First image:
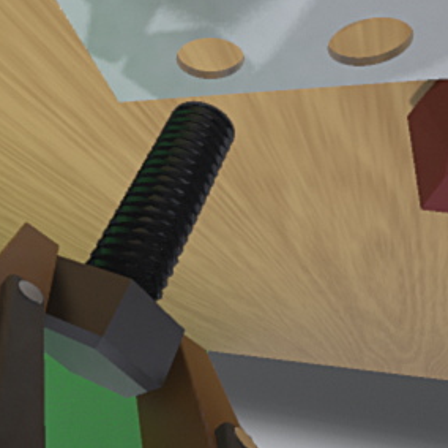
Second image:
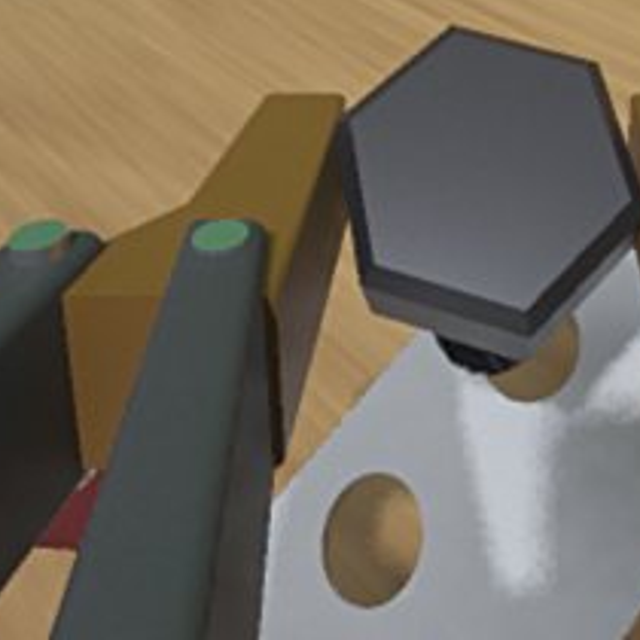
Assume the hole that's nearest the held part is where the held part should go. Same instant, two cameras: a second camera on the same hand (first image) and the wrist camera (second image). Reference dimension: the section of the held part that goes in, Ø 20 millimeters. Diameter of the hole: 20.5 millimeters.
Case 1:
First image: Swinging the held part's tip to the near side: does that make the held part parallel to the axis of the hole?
yes
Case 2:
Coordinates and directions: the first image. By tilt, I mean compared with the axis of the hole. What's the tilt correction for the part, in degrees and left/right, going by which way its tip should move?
16° left
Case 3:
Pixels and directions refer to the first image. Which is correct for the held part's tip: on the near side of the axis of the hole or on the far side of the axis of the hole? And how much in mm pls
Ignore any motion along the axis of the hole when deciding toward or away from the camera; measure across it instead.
1.2 mm to the near side
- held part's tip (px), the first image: (202, 125)
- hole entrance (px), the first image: (209, 59)
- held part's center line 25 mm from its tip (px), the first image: (169, 190)
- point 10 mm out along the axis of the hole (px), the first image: (207, 87)
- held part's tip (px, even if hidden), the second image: (487, 314)
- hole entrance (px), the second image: (529, 343)
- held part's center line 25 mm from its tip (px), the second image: (487, 277)
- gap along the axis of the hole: 23.8 mm
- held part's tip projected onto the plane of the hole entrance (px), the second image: (533, 348)
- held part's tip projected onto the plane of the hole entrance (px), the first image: (209, 57)
